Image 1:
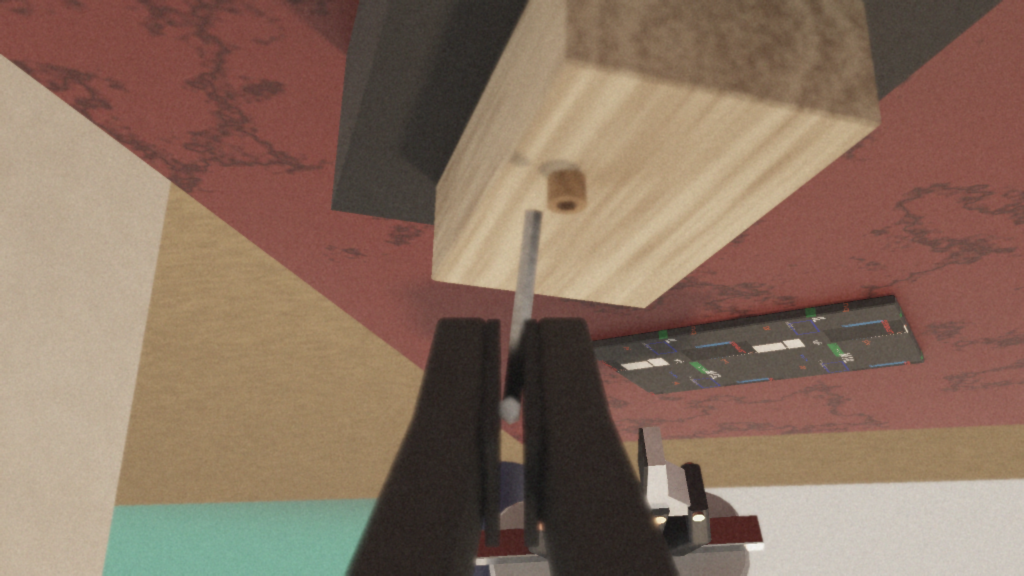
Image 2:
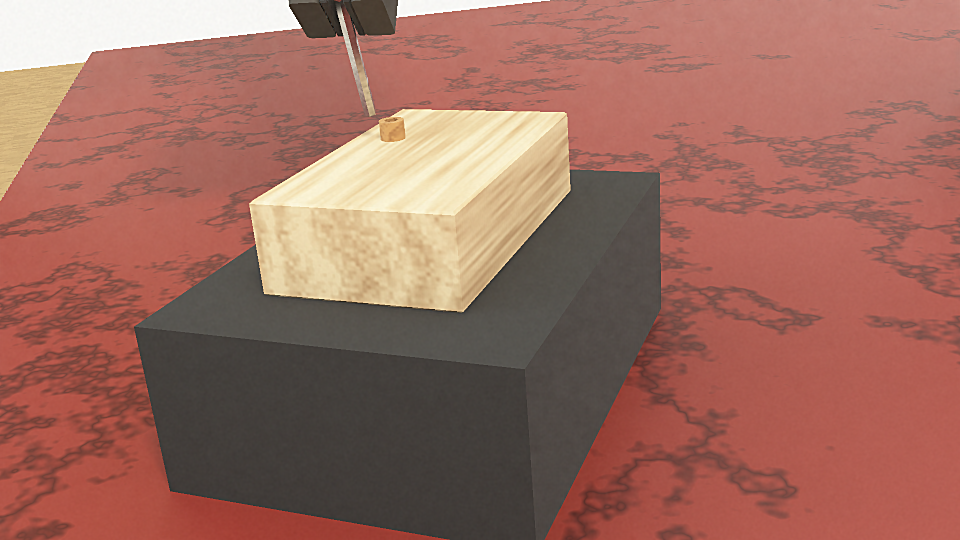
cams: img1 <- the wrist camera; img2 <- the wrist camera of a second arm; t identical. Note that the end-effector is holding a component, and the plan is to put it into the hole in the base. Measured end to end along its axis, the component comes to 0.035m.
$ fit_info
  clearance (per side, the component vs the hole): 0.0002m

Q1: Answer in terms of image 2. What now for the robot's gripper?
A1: Swing the component's rear end 7° right and 10° farther from the camera, pivoting on its tip. Turn it 17° clockwise, as seen from its rear end. Shift the component 5 mm right and 2 mm closer to the camera. Then guide it straight in.
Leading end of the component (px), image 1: [534, 211]
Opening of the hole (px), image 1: [566, 205]
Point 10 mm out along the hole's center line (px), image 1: [566, 261]
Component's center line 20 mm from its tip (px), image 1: [520, 332]
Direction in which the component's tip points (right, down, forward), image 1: [0.12, -0.98, 0.18]
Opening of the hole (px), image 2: [391, 120]
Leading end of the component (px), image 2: [370, 114]
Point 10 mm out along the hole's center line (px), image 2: [387, 82]
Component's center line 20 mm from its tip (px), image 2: [351, 42]
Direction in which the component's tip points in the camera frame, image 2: [0.18, 0.82, 0.54]
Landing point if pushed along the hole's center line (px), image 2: [371, 120]
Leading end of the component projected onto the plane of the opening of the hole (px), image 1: [534, 202]
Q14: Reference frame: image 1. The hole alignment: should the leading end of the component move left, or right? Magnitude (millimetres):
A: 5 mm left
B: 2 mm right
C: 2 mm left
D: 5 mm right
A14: D
